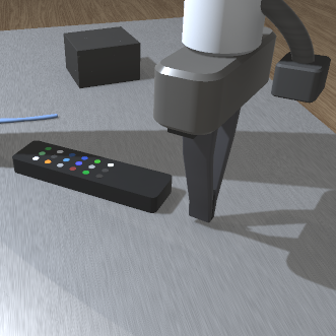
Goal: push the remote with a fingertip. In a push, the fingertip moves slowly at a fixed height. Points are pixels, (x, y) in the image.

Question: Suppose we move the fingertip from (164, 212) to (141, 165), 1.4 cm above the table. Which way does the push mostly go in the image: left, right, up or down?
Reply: up

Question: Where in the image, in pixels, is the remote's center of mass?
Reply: (89, 173)

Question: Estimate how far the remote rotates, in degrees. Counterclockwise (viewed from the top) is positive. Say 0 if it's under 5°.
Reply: 28
